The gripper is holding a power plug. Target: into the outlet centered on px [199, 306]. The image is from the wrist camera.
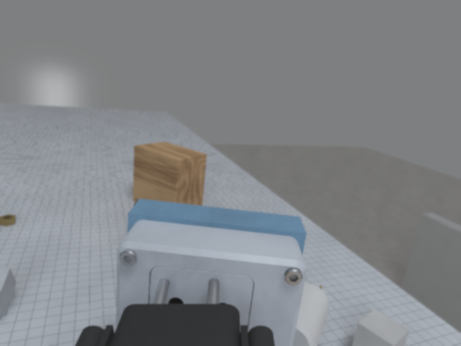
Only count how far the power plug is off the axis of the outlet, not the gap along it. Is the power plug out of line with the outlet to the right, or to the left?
left

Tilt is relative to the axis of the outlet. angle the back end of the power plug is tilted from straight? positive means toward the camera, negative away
-4°

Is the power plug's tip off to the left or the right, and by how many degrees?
The left, 3°

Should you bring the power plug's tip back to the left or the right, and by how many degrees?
The right, 3°

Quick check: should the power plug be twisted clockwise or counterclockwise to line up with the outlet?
clockwise

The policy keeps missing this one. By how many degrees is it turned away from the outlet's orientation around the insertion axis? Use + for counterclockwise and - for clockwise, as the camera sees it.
6°

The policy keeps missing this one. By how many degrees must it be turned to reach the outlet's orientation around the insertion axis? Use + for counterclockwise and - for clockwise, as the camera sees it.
-6°

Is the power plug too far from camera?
No

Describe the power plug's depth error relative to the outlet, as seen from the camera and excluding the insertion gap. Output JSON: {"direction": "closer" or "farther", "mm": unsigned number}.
{"direction": "closer", "mm": 12.8}

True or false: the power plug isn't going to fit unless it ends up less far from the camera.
False
